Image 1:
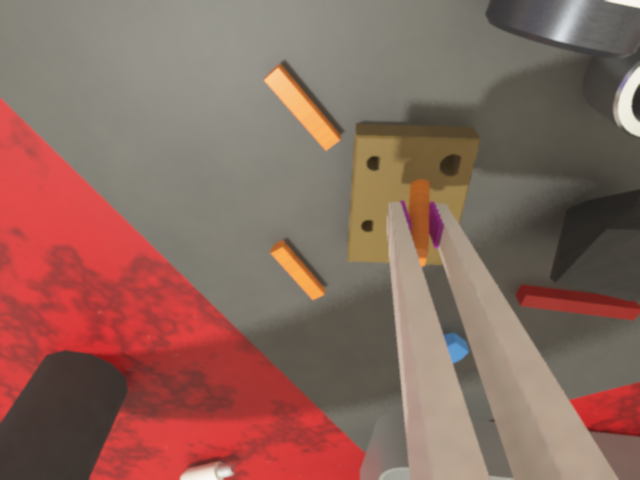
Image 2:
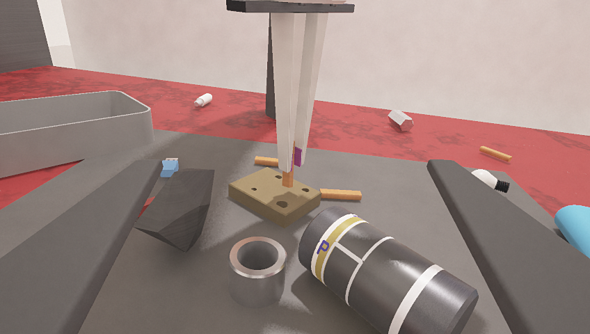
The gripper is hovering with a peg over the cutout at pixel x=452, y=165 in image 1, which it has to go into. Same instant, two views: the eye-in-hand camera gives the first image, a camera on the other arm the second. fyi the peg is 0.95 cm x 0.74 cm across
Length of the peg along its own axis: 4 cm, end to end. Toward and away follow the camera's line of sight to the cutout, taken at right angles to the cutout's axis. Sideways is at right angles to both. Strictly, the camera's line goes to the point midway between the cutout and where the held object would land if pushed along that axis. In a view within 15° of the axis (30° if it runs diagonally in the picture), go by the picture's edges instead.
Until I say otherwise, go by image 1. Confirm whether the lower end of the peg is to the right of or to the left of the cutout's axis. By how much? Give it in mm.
15 mm left
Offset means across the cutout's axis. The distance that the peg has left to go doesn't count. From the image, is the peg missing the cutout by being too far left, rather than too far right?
Yes
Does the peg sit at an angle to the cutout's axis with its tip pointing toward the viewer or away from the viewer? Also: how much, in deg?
5° toward
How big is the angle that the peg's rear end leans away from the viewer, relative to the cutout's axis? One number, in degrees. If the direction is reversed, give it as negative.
5
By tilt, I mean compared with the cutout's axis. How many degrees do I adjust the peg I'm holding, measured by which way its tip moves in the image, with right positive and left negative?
-11°
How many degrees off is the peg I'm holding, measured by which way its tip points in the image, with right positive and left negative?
11°
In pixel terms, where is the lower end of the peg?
(421, 188)
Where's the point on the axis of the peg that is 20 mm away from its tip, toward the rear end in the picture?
(420, 220)
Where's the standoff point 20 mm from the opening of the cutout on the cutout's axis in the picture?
(462, 189)
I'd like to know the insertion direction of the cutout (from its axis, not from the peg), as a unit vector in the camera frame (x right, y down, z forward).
[0.05, -0.58, 0.81]
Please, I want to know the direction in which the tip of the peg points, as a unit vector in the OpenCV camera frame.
[0.20, -0.69, 0.69]
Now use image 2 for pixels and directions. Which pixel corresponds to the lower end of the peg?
(287, 186)
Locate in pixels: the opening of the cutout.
(281, 204)
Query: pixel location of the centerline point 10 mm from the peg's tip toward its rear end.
(287, 175)
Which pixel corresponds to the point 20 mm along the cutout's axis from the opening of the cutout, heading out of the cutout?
(283, 183)
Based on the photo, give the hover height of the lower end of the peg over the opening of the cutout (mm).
10
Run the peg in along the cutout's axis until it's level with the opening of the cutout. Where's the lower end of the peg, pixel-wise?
(286, 195)
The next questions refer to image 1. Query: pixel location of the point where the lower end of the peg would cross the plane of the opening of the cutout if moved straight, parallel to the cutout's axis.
(418, 177)
